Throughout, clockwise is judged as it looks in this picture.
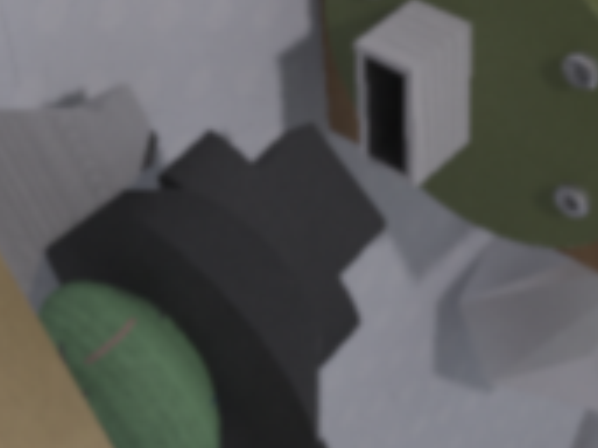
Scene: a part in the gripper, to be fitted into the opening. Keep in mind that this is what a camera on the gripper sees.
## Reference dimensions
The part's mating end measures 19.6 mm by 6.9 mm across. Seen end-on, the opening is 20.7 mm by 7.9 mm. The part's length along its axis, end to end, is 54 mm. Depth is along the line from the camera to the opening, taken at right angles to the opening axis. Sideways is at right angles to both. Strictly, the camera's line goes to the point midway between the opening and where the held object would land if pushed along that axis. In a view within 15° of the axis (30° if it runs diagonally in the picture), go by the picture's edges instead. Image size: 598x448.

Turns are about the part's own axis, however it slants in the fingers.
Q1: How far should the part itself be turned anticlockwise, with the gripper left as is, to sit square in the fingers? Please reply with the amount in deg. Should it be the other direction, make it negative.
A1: -6
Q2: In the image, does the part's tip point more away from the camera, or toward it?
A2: away
